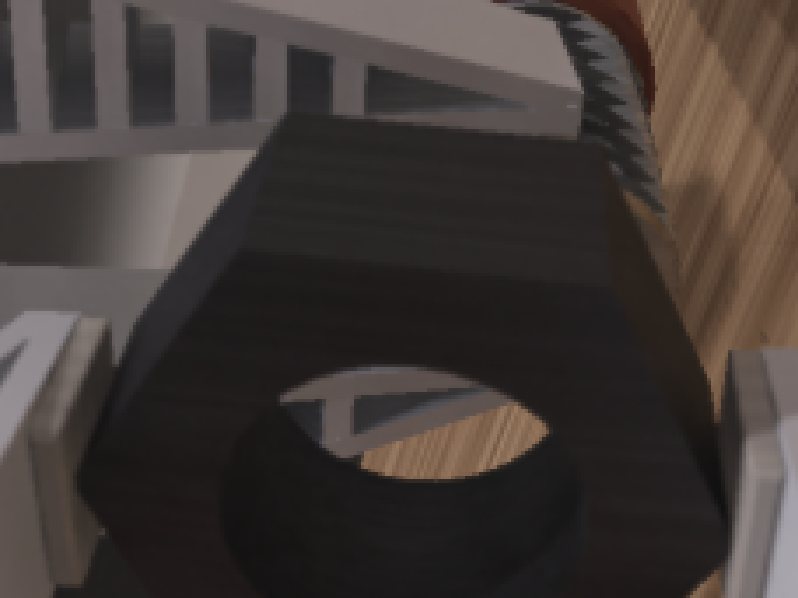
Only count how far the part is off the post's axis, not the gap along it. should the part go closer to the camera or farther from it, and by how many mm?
farther from the camera, 5.9 mm
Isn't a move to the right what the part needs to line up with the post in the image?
Yes
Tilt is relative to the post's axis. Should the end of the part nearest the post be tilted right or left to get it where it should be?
left
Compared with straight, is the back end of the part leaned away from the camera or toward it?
Toward the camera
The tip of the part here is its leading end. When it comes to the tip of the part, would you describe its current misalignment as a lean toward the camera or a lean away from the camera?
Away
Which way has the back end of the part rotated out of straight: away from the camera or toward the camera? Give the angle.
Toward the camera, 5°
